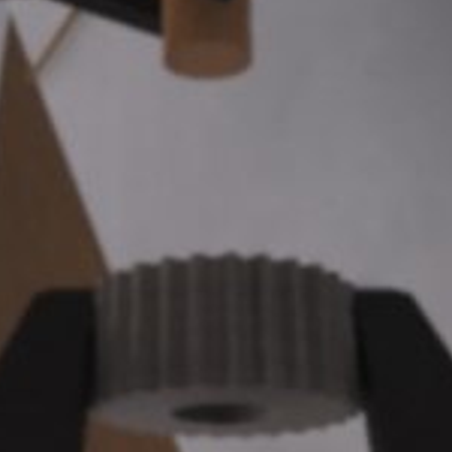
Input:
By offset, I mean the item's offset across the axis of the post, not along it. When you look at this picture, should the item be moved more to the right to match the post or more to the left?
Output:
left
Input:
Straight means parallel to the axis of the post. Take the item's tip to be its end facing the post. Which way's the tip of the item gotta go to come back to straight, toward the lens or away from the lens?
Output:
Toward
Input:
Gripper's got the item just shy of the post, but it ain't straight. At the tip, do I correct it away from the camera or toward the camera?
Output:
Toward
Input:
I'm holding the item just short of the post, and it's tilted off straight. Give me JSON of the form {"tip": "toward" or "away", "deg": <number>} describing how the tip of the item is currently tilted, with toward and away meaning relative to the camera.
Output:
{"tip": "away", "deg": 3.7}
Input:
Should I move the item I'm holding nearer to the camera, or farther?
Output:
I should move it nearer.
